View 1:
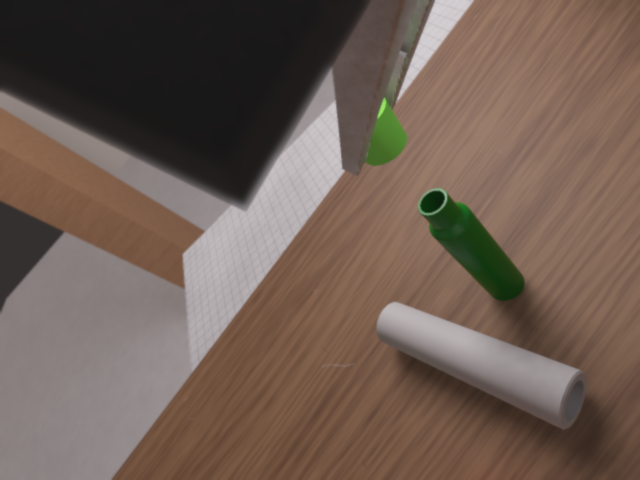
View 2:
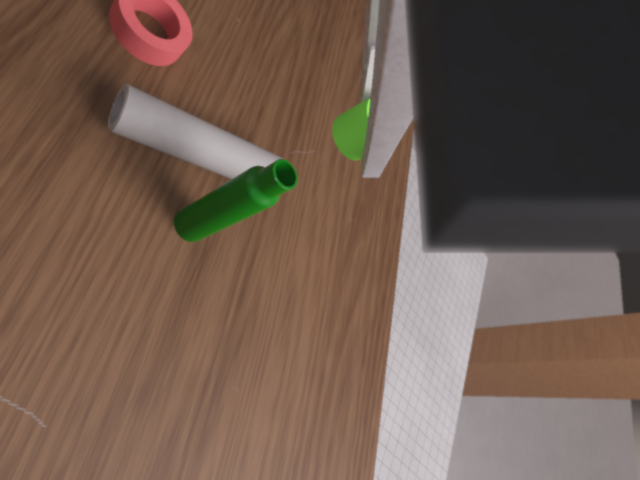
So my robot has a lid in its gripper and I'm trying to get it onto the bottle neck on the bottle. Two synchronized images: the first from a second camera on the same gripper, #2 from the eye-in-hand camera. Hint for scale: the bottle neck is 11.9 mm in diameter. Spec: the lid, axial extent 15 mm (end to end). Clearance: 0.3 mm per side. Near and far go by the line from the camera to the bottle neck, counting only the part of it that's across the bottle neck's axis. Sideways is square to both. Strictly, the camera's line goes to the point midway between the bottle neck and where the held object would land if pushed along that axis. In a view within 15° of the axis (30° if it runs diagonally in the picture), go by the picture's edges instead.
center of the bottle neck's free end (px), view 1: [432, 201]
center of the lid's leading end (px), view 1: [385, 147]
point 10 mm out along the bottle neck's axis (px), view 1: [418, 186]
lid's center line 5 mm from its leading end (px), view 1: [378, 136]
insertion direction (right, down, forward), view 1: [0.63, 0.47, 0.61]
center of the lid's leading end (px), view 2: [349, 137]
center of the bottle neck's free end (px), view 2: [285, 173]
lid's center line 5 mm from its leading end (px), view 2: [360, 131]
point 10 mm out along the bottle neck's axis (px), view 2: [303, 164]
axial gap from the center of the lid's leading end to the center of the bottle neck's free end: 32 mm
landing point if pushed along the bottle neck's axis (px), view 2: [284, 172]
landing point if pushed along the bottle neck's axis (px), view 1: [433, 202]

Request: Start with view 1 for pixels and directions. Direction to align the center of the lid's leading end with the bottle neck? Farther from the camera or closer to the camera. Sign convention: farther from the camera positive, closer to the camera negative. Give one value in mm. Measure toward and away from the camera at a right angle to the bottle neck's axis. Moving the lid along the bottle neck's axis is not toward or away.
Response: 1

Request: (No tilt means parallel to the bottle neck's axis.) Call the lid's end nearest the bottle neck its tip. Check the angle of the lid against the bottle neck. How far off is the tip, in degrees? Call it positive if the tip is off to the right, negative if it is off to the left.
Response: -6.1°

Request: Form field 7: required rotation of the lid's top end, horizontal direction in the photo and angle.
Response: Left, 6.1°
